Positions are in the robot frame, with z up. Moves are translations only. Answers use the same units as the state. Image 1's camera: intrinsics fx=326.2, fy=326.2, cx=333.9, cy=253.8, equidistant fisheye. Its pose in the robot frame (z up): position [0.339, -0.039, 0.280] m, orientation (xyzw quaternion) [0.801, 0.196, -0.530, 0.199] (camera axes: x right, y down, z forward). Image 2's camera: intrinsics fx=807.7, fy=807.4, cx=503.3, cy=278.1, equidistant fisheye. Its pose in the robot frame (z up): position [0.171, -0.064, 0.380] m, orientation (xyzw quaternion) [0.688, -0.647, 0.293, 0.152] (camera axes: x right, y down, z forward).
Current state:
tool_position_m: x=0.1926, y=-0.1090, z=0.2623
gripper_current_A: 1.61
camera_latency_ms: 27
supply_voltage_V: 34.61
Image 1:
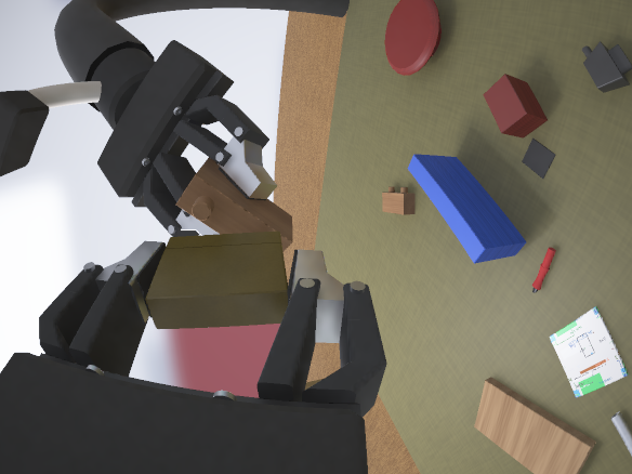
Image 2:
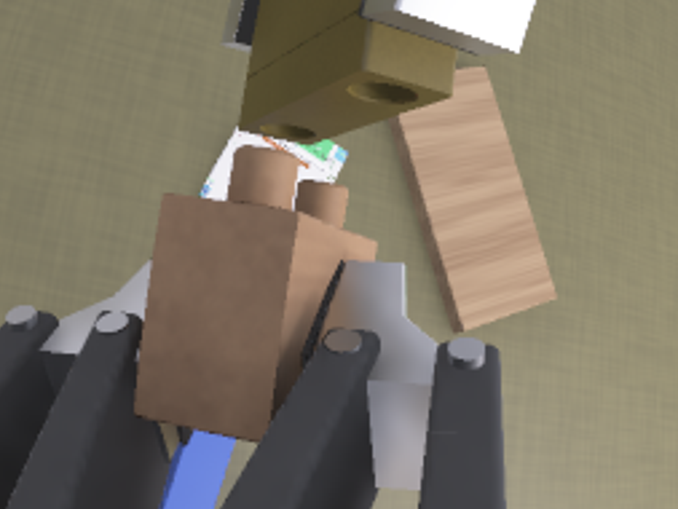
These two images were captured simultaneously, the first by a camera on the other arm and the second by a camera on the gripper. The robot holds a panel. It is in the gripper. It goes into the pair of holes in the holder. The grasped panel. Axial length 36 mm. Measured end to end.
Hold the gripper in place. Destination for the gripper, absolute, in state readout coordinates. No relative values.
x=0.1926, y=-0.1090, z=0.2623
